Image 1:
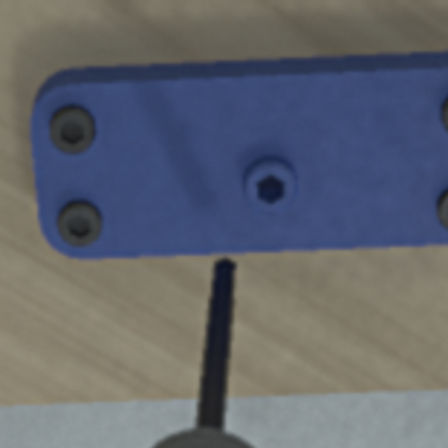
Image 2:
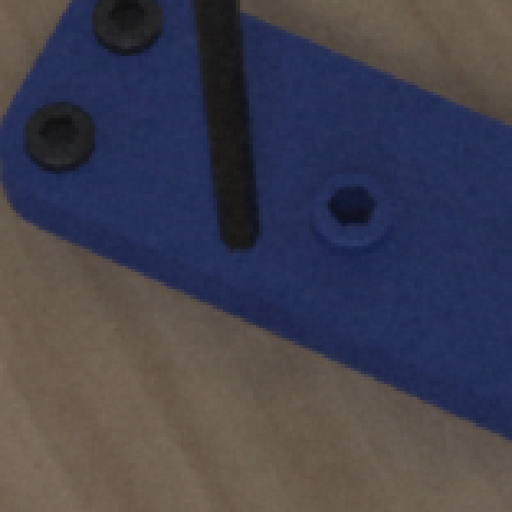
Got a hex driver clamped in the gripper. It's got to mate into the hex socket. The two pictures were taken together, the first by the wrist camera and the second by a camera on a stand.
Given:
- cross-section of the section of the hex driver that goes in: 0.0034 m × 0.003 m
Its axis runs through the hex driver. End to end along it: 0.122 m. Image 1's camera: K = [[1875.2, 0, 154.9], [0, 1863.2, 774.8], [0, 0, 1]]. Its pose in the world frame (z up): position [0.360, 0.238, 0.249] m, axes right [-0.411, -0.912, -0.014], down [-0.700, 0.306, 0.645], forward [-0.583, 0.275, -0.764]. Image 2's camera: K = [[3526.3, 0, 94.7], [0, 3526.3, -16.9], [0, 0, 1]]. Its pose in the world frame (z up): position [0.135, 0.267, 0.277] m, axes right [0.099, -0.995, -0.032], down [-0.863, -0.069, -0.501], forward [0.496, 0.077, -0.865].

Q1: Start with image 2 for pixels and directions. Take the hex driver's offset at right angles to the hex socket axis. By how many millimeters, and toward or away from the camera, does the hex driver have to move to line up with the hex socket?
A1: 5.4 mm away from the camera.
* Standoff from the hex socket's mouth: 4.3 mm
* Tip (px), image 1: (225, 267)
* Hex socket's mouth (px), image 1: (270, 189)
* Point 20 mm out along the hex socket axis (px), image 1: (276, 256)
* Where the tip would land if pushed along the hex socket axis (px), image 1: (224, 253)
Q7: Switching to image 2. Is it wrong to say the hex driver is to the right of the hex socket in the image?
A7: Yes
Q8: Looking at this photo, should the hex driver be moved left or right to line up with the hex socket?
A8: It should be moved right.
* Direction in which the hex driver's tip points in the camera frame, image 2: [0.08, 0.52, 0.85]
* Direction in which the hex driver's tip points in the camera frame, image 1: [0.07, -0.65, 0.76]
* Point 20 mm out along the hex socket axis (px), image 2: (359, 90)
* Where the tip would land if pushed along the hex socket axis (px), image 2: (239, 259)
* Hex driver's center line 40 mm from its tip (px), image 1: (210, 420)
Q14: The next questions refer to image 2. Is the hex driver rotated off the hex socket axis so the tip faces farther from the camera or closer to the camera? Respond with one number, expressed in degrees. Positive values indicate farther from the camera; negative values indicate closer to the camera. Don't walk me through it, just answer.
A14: -1
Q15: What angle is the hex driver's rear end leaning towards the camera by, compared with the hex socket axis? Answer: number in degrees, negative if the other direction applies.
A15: -1
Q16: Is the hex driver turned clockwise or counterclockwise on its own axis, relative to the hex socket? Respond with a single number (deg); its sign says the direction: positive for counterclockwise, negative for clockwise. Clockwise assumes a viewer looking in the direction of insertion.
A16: -3
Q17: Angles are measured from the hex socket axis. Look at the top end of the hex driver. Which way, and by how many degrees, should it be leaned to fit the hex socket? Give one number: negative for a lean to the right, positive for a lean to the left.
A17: -3°
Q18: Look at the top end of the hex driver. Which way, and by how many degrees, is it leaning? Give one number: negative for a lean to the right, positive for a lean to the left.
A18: +3°
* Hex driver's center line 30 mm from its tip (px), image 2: (220, 49)
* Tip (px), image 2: (239, 236)
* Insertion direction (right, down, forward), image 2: [0.03, 0.50, 0.86]
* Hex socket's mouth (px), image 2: (352, 205)
